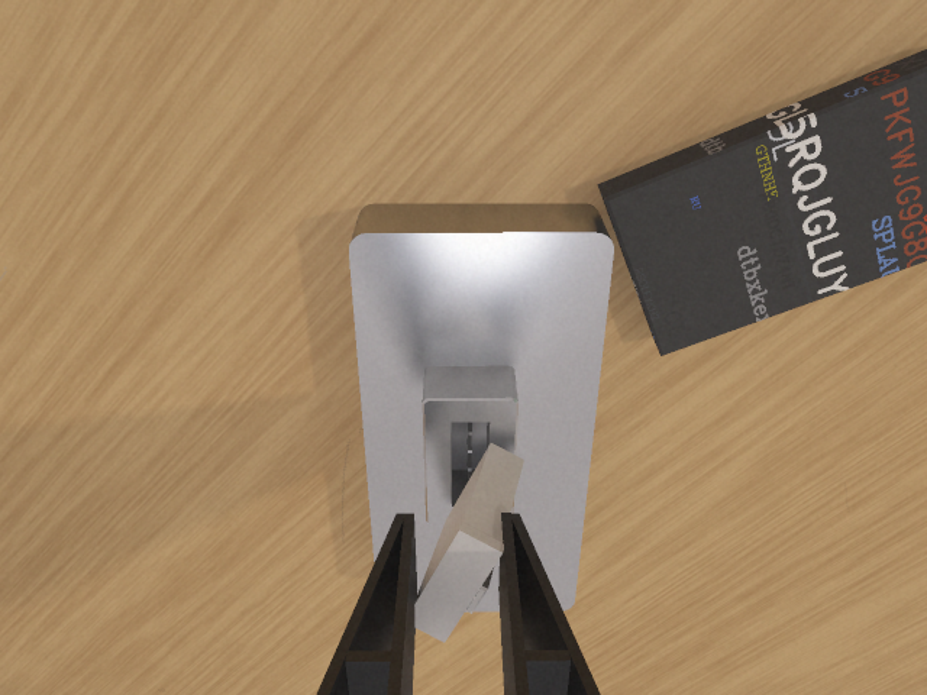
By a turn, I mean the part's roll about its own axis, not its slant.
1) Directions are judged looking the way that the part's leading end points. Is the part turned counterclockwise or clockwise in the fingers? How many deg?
Clockwise, 24.8 degrees

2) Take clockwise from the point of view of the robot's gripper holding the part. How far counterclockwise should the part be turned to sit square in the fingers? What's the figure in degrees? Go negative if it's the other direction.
24.8

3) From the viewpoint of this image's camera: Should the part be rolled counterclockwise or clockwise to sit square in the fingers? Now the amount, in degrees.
Counterclockwise, 24.8 degrees

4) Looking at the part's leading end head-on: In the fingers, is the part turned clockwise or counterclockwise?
Counterclockwise

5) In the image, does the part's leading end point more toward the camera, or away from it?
Away
